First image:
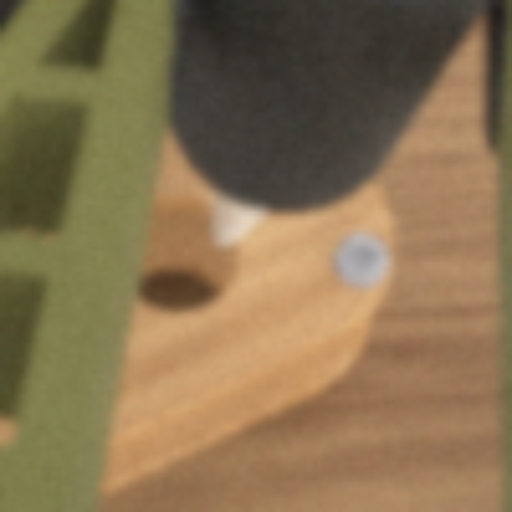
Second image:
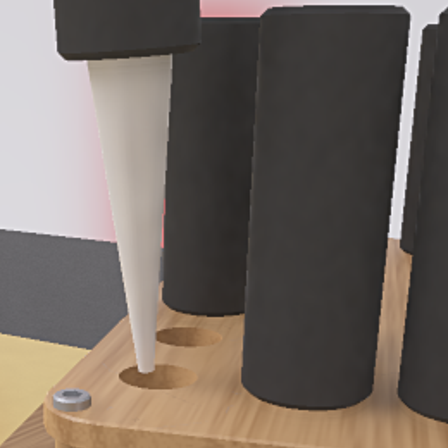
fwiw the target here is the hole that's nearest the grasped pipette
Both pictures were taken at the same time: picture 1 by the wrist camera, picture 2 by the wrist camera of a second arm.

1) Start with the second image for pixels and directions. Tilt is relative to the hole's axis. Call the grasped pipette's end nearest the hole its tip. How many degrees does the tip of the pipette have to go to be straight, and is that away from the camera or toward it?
1.8°, toward the camera

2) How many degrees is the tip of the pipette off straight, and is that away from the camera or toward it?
1.8°, away from the camera

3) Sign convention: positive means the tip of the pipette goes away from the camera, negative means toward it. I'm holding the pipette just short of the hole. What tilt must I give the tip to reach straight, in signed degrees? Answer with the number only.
-1.8

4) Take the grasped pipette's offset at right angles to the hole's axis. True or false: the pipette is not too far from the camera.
True

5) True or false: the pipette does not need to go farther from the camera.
False

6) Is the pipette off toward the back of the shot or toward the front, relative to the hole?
Toward the front

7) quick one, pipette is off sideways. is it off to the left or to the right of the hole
to the left

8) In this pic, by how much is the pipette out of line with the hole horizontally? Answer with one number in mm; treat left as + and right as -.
+2 mm

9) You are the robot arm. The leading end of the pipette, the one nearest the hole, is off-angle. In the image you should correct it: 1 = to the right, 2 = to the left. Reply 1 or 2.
2

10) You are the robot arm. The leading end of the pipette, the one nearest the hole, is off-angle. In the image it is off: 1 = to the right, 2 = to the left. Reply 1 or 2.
1
